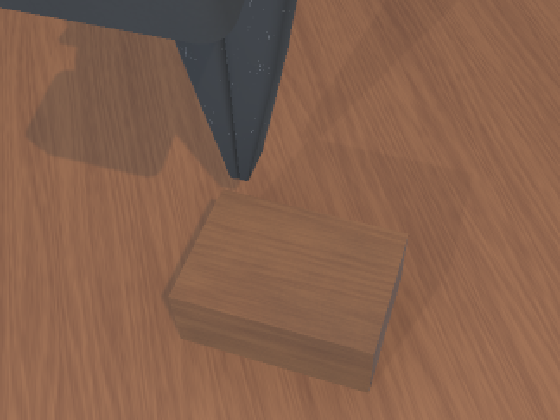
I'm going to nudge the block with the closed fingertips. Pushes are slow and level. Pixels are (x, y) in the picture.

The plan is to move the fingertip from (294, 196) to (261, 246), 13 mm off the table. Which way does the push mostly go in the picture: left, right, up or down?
down

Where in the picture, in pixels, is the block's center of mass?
(292, 287)

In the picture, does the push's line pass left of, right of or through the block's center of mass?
Left of it

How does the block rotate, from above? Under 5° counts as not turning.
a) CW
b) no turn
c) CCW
c
